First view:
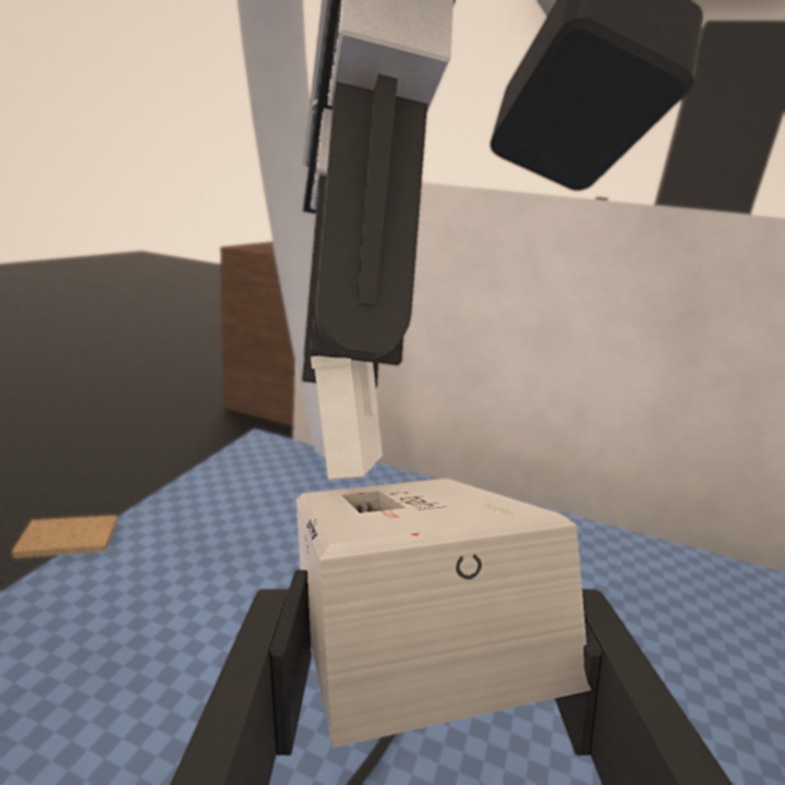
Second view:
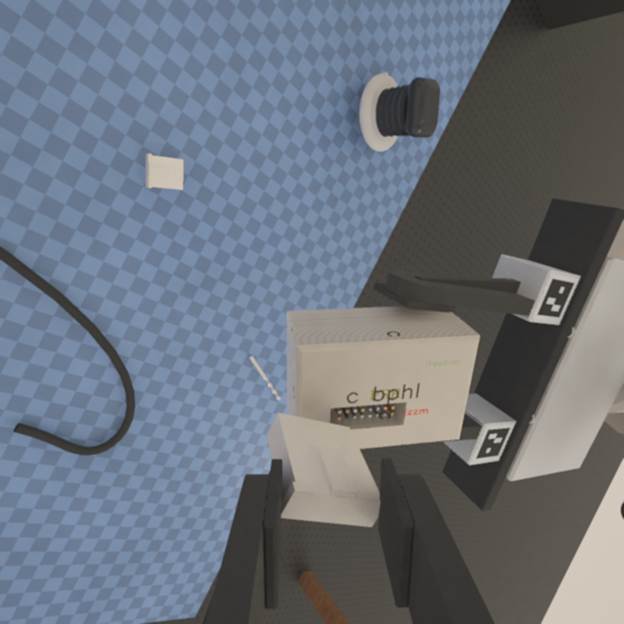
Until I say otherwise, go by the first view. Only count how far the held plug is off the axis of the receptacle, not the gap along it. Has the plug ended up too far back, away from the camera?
Yes
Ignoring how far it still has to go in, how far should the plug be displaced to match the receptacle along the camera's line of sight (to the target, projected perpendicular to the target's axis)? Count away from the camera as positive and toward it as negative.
-15.6 mm
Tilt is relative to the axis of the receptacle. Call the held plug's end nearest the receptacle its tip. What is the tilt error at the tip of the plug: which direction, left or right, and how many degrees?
Right, 3°
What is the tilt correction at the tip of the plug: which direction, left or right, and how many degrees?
Left, 3°
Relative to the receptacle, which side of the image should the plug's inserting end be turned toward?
Left
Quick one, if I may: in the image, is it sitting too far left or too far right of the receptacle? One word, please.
left
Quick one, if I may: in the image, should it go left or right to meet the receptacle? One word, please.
right
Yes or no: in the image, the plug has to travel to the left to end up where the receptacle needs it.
No
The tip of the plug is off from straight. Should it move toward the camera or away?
toward
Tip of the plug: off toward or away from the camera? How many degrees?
Away, 5°
